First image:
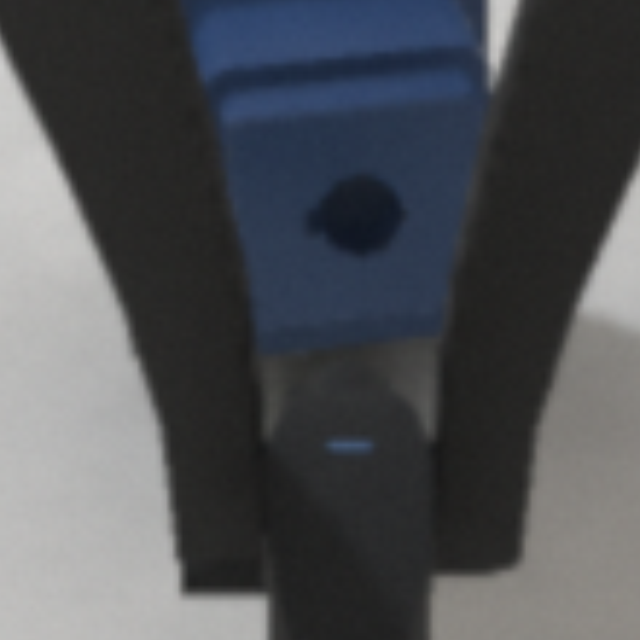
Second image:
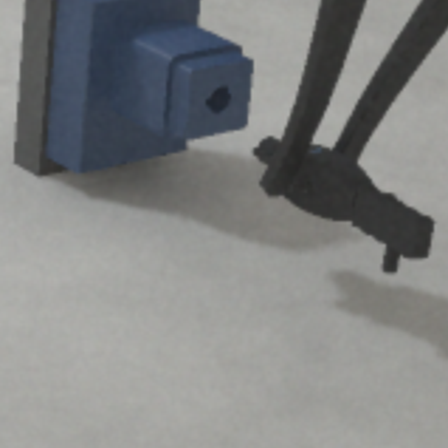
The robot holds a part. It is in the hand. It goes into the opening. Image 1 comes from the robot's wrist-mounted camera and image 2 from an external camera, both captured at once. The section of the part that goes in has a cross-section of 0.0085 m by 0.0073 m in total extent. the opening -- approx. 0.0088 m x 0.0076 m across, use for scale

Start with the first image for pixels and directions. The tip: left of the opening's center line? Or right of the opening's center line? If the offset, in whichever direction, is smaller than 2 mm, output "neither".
left
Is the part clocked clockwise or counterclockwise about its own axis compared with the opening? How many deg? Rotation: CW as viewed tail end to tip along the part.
4.0 degrees clockwise
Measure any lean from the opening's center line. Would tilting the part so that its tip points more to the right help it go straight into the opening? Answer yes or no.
no
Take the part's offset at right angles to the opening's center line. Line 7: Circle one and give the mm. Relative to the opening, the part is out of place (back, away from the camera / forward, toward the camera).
Back, away from the camera, 4.2 mm
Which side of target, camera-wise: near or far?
Far.
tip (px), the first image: [349, 397]
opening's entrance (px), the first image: [361, 216]
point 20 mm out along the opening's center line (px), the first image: [388, 316]
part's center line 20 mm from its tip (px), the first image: [349, 529]
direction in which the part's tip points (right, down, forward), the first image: [0.00, -0.58, 0.82]
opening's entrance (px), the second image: [220, 100]
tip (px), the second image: [267, 149]
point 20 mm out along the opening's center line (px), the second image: [270, 124]
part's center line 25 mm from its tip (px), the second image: [324, 183]
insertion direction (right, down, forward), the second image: [-0.59, -0.30, 0.75]
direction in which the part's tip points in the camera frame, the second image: [-0.50, -0.30, 0.81]
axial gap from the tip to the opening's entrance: 24.0 mm
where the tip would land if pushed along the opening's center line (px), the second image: [207, 119]
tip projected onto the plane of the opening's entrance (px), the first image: [320, 271]
